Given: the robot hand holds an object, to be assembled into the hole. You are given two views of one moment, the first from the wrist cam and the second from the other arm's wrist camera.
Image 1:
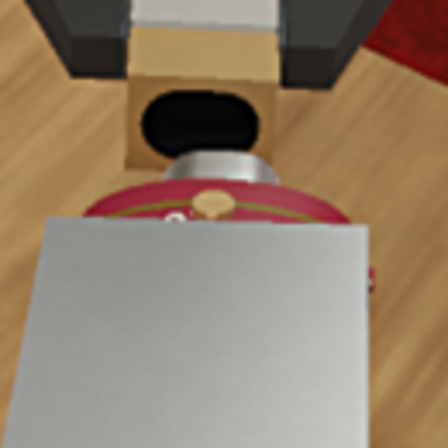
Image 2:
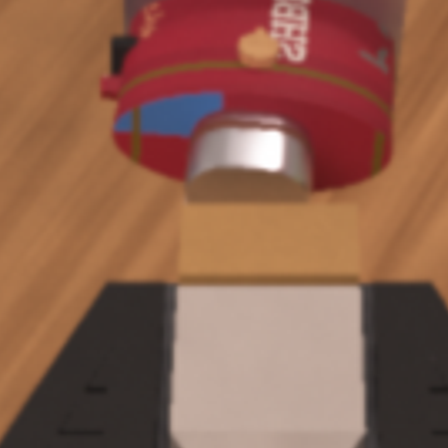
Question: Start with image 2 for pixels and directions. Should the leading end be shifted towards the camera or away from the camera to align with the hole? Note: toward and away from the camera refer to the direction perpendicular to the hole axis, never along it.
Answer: Towards

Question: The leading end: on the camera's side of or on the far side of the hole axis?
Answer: Far side

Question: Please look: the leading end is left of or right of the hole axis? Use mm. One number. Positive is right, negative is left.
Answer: -2

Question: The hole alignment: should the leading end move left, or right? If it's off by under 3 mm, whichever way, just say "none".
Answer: none

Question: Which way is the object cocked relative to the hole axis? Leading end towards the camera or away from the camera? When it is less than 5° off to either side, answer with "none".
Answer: none

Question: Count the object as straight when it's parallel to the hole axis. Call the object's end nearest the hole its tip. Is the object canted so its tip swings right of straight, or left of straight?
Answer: Left

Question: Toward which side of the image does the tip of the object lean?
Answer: Left
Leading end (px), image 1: (220, 185)
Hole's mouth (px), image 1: (200, 126)
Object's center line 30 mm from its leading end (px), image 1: (199, 414)
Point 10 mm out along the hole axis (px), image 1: (199, 194)
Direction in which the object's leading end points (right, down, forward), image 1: [0.07, -0.67, 0.74]
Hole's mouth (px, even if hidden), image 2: (270, 253)
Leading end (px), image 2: (246, 200)
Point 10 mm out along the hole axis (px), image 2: (270, 167)
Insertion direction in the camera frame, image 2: [0.00, 0.71, -0.70]
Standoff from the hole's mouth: 7 mm
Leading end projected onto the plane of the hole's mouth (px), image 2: (245, 262)
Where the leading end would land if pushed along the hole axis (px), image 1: (221, 137)
